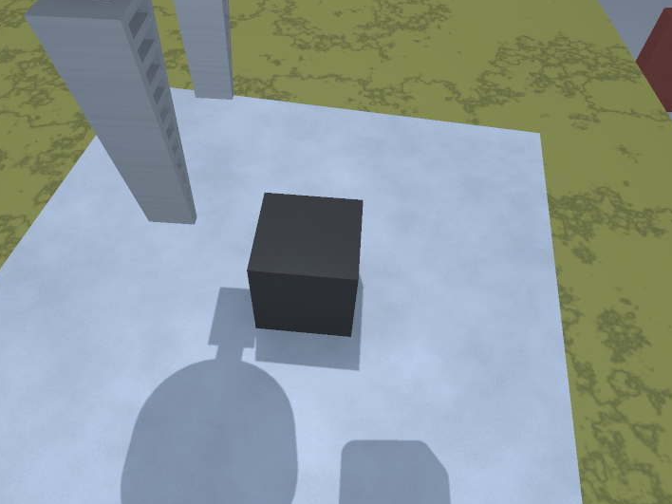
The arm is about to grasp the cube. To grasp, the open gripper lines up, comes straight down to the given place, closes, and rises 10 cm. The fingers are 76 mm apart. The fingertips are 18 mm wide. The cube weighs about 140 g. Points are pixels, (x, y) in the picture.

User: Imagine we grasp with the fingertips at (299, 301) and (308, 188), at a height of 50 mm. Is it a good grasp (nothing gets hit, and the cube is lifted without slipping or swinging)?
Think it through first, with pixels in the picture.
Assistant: Way in: clear.
The fingers overlap it by 4 mm from their tips.
Width at the pads: 54 mm
Once gripped, the pads press on it head-on.
Weight: about 140 g
Center of mass: (308, 265), 2 mm horizontally from the middle of where it's gripped
The pads can hold that.
Answer: Yes
